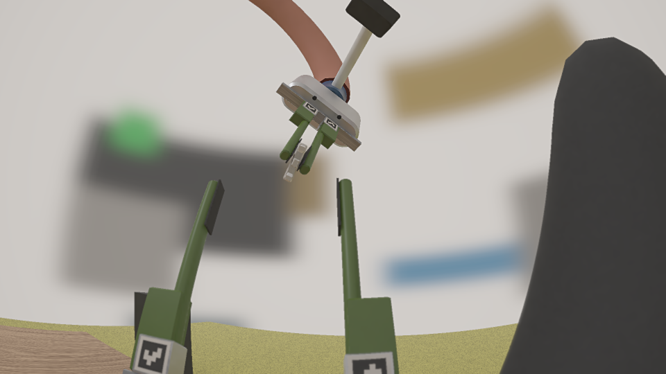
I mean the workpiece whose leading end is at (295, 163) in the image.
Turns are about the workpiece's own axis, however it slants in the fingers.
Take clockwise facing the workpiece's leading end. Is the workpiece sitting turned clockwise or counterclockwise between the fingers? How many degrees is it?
counterclockwise, 12°
